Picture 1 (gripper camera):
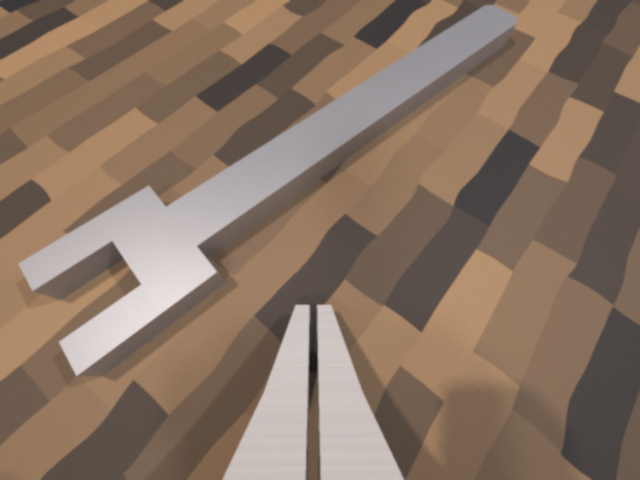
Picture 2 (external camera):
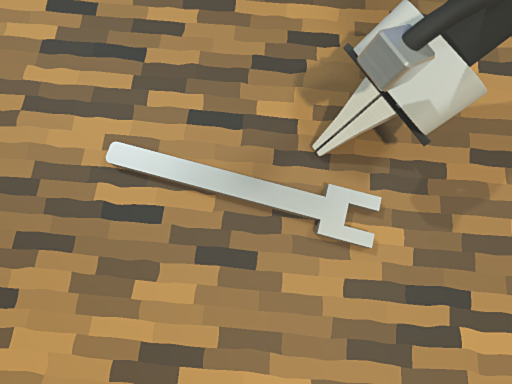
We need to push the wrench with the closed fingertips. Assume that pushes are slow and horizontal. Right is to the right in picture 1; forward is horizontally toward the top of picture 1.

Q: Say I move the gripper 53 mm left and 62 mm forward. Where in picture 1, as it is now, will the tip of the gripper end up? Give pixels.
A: (198, 177)

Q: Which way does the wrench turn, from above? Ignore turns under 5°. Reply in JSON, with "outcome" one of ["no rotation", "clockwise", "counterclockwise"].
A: {"outcome": "clockwise"}

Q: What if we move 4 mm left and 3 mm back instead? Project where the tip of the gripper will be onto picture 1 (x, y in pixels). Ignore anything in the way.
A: (303, 321)

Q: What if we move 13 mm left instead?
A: (279, 313)

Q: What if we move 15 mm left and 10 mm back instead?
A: (272, 341)

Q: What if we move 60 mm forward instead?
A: (314, 182)
